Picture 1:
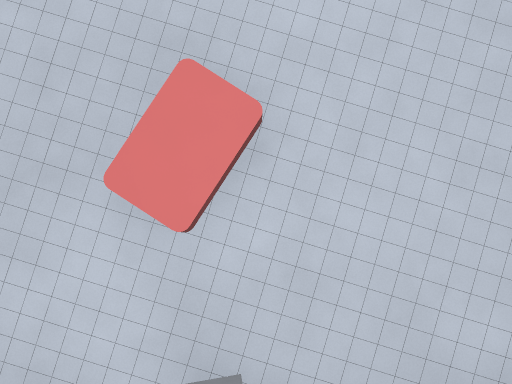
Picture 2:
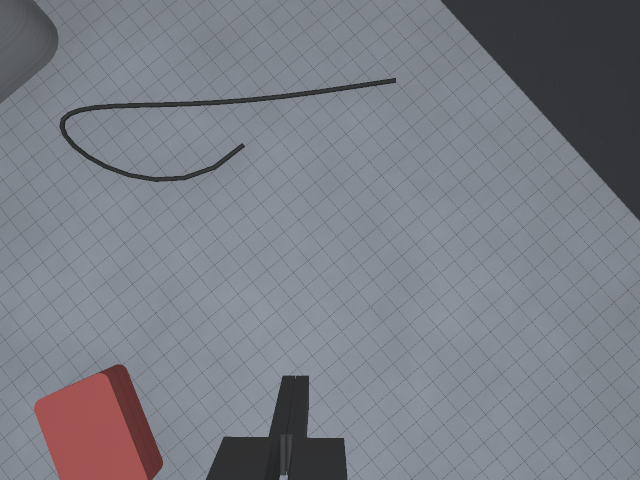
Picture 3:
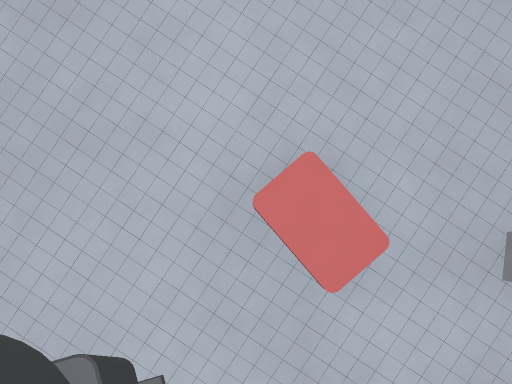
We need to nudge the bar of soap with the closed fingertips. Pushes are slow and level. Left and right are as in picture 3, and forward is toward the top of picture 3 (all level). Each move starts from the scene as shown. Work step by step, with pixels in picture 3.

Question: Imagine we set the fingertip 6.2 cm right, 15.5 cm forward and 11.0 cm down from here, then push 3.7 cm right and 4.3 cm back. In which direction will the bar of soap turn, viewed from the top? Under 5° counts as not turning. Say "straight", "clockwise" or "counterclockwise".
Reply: Center of mass: [319, 222]
Path: [241, 134] to [300, 203]
Looking along the push, its line passes 0.1 cm right of the center of mass.
That leaves almost no lever to turn it.
Answer: straight

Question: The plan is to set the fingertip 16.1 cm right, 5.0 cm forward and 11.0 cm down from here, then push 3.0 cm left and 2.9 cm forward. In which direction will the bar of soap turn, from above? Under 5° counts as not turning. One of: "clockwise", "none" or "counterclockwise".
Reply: Center of mass: [319, 222]
Path: [398, 300] to [351, 254]
The line of the push goes through the center of mass.
That leaves almost no lever to turn it.
Answer: none
